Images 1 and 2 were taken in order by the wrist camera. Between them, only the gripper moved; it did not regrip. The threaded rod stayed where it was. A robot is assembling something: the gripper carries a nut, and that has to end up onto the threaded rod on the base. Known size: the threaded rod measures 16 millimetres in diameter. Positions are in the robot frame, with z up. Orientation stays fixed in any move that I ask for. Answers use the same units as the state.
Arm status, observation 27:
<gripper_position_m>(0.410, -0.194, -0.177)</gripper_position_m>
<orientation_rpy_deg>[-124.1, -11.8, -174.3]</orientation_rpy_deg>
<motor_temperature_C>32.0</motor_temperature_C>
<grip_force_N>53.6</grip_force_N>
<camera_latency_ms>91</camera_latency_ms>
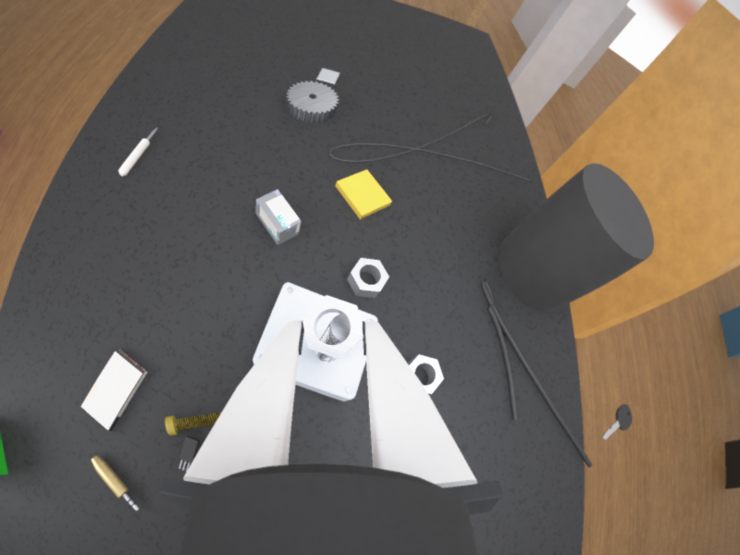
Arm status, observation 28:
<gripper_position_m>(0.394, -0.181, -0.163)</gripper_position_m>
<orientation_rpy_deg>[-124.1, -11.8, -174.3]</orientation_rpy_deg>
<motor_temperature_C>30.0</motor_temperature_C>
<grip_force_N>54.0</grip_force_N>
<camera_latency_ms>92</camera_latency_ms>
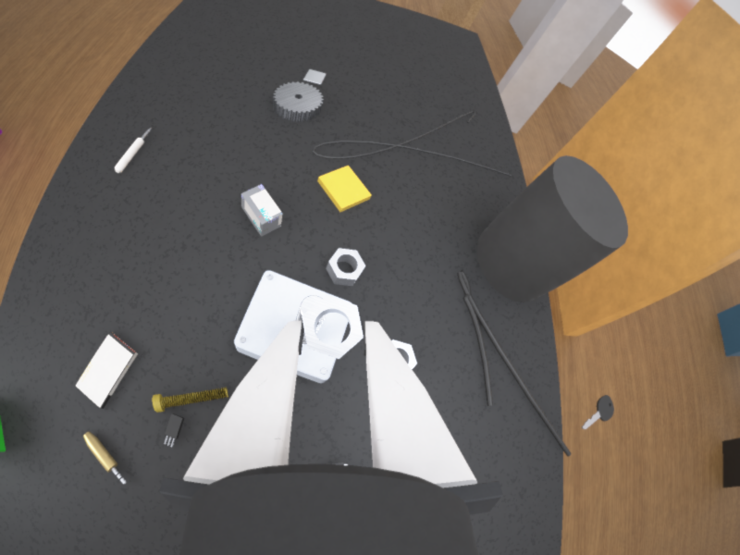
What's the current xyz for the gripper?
(0.394, -0.181, -0.163)
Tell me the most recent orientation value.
[-124.1, -11.8, -174.3]
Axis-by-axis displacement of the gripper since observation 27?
(-0.016, 0.013, 0.014)
